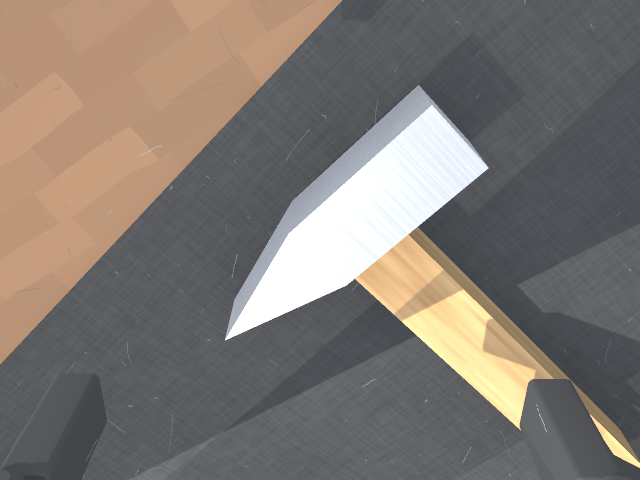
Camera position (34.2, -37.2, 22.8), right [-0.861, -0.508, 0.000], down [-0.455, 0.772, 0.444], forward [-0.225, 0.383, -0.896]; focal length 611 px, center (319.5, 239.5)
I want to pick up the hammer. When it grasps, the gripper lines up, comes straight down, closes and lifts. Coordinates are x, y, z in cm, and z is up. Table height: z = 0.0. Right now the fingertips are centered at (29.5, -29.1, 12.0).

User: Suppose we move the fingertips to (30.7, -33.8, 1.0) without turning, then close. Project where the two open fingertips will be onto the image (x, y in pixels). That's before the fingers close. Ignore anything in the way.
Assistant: (221, 83) and (490, 87)

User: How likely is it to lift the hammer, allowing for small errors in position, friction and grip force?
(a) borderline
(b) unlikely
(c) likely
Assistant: b
